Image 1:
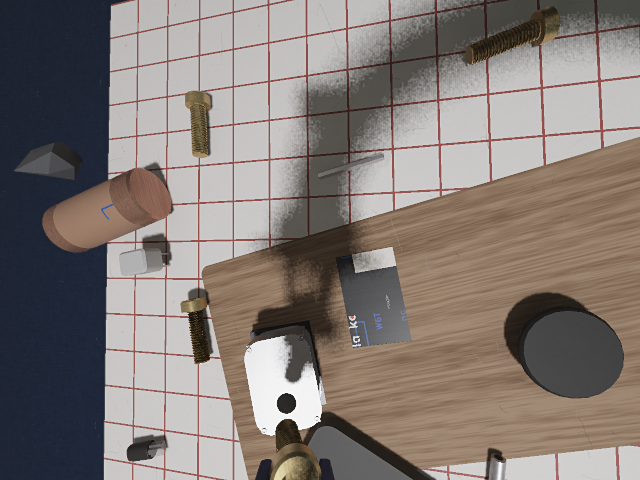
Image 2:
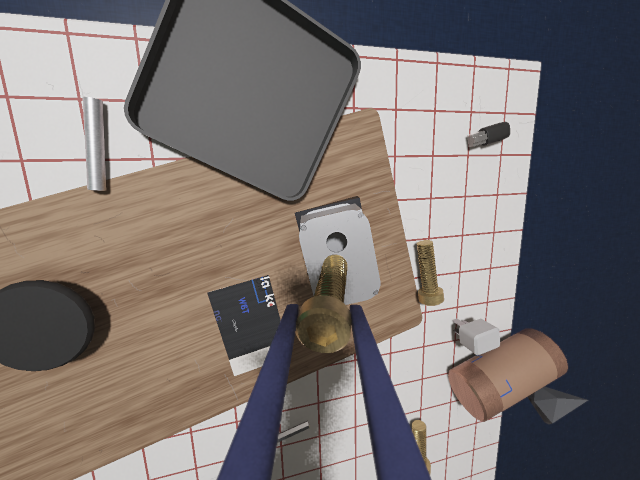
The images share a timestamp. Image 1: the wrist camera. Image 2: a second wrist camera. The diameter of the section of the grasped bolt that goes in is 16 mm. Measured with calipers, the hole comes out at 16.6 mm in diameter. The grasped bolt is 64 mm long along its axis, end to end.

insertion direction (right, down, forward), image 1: [0.00, 0.08, 1.00]
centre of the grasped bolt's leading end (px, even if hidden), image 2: (335, 265)
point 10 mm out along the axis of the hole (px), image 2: (337, 245)
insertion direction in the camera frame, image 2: [-0.04, -0.25, 0.97]
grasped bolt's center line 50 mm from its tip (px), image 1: (293, 468)
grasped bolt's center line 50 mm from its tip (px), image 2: (325, 314)
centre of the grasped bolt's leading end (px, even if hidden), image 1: (286, 430)
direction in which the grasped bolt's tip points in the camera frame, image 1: [-0.18, 0.23, 0.96]
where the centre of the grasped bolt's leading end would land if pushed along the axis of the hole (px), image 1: (292, 400)
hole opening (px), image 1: (286, 403)

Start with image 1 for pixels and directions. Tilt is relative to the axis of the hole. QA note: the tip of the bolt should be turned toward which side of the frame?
Right

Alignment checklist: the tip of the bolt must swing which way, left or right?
right

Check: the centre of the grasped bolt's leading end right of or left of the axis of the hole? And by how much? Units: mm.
right, 4.4 mm

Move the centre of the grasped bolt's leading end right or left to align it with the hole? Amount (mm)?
left, 4.4 mm
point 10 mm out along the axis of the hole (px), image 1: (285, 409)

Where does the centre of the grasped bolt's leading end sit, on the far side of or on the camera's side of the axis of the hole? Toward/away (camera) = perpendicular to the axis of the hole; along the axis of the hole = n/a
camera's side

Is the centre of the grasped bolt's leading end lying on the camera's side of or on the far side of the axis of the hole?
camera's side
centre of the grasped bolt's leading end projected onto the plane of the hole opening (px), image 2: (330, 245)
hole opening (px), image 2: (336, 242)

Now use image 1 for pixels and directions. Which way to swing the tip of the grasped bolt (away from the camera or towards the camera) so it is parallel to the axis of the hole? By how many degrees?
towards, 11 degrees

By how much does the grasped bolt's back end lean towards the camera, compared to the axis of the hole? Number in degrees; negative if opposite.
+11

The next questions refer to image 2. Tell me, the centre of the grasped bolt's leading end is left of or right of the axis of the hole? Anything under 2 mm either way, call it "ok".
left

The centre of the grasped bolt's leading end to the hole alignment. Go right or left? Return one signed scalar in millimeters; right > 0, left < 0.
+5.5
